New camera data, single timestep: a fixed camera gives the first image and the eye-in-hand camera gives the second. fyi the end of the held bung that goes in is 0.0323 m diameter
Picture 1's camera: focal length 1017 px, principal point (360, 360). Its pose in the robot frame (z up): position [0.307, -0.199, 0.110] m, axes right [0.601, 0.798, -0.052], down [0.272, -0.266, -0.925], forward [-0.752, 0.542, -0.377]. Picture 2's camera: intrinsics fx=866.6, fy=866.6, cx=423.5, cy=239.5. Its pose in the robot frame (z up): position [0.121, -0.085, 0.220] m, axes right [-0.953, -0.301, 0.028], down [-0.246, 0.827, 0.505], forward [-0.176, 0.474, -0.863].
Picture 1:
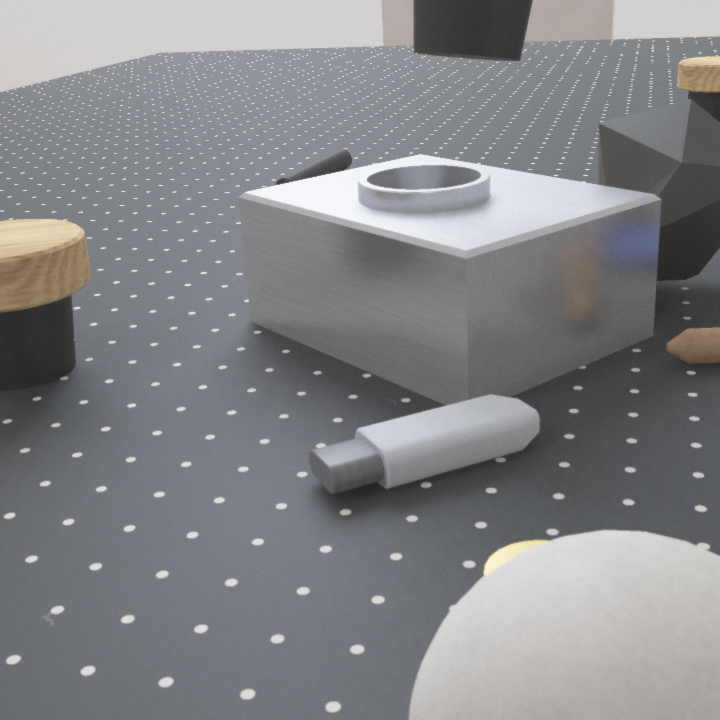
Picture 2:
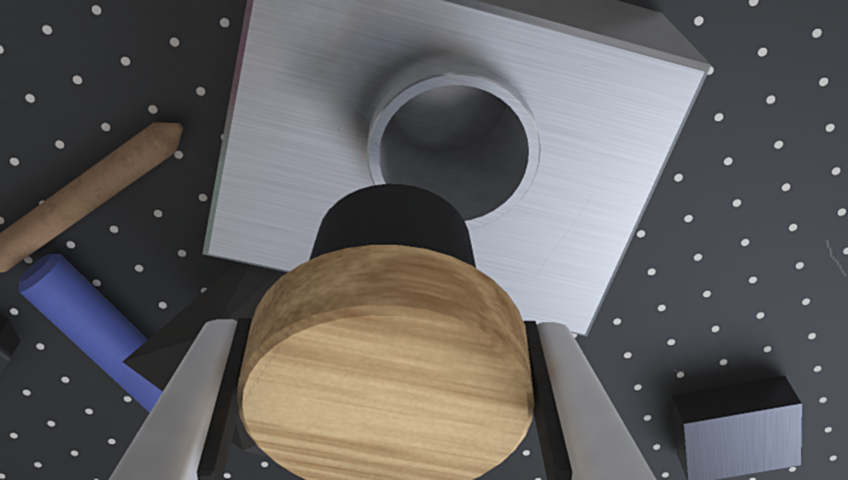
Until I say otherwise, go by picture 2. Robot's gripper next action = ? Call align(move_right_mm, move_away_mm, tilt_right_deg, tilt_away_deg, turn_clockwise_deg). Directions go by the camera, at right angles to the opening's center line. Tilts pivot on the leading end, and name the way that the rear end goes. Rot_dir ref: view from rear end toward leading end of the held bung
align(13.2, -1.9, 3, -10, 0)
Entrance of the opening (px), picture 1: (423, 176)
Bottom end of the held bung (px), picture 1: (466, 56)
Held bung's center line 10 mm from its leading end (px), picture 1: (470, 17)
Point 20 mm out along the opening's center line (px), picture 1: (421, 105)
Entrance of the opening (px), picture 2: (454, 156)
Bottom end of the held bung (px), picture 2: (393, 245)
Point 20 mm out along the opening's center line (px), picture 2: (459, 199)
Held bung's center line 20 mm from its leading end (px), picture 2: (390, 322)
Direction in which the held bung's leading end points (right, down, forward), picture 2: [0.01, -0.65, 0.76]
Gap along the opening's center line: 33.0 mm
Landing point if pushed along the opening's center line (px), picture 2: (394, 168)
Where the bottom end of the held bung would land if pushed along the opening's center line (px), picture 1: (468, 178)
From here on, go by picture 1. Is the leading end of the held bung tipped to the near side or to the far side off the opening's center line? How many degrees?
8° to the near side
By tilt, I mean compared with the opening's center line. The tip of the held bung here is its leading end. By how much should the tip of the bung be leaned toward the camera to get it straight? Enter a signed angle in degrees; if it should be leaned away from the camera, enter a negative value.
-8°
